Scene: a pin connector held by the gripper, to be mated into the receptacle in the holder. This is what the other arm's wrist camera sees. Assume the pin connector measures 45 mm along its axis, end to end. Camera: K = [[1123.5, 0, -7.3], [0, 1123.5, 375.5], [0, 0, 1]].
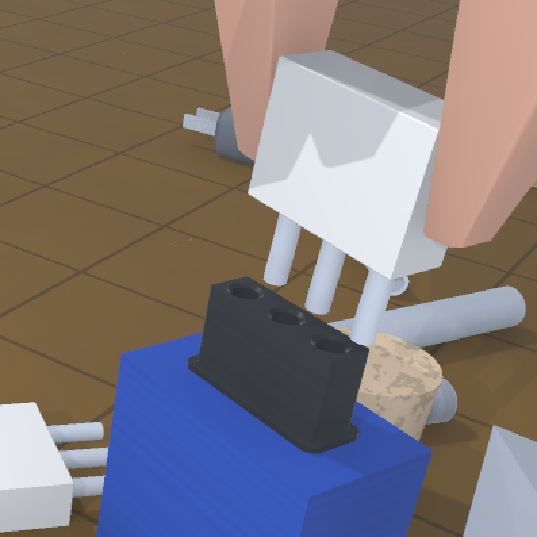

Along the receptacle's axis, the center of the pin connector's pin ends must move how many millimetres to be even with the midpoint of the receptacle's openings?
2 mm
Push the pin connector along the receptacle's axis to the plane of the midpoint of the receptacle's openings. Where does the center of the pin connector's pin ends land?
[314, 319]
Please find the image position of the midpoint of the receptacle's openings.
[286, 316]
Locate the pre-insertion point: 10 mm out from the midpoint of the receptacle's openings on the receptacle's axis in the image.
[296, 270]
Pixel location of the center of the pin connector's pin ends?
[316, 308]
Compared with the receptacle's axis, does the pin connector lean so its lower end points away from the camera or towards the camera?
Away
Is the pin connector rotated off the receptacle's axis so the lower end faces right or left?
Left
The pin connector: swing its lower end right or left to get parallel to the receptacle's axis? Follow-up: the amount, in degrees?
Right, 2°
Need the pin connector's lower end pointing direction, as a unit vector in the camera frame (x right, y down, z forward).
[-0.09, 0.83, 0.56]
